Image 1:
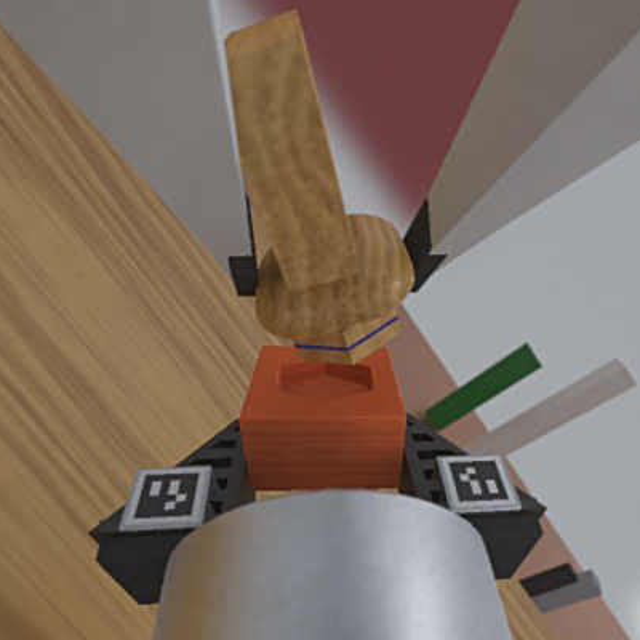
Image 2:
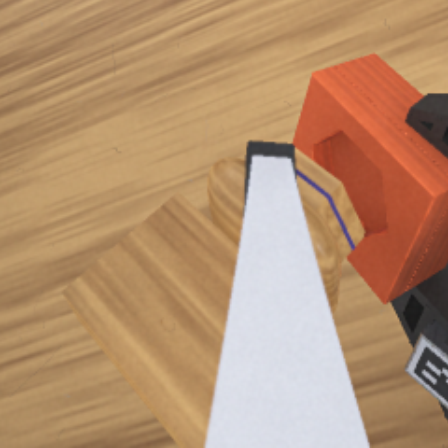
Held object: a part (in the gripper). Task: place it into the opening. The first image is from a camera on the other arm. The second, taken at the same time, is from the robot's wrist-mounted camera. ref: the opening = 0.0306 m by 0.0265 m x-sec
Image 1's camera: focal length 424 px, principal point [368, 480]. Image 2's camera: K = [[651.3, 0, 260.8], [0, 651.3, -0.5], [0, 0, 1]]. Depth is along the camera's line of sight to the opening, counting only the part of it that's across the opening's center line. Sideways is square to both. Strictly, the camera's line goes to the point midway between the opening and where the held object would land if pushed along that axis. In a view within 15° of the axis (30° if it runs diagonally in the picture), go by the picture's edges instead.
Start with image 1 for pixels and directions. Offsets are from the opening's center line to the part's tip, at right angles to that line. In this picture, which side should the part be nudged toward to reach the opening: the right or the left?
It should be nudged toward the left.
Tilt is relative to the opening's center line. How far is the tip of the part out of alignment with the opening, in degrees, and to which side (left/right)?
16 degrees, right
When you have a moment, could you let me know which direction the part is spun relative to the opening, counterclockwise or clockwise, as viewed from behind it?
Counterclockwise
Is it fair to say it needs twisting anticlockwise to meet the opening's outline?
No
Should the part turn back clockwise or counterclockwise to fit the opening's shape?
clockwise
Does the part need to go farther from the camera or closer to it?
Farther from the camera, by 2.1 mm.
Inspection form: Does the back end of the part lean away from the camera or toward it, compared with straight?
The back end leans 13° toward the camera.
